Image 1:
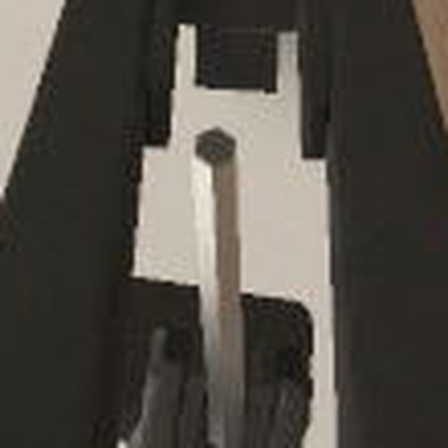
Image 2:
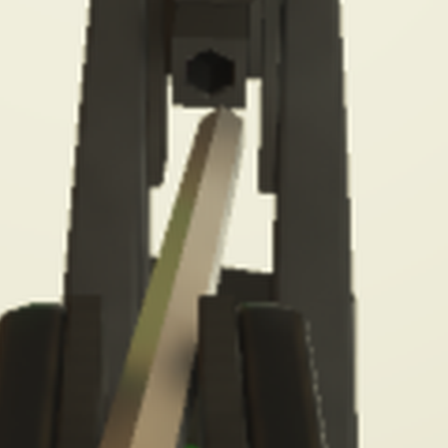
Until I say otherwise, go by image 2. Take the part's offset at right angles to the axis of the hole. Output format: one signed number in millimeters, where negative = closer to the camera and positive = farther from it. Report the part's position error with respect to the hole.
-1.0

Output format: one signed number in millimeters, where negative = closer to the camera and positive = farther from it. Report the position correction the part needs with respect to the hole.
1.0

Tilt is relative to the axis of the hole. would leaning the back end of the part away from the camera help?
yes

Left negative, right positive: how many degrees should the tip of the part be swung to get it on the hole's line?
-3°

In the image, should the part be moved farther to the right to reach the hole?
No

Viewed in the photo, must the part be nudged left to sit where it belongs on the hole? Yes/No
Yes

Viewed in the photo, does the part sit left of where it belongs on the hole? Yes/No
No
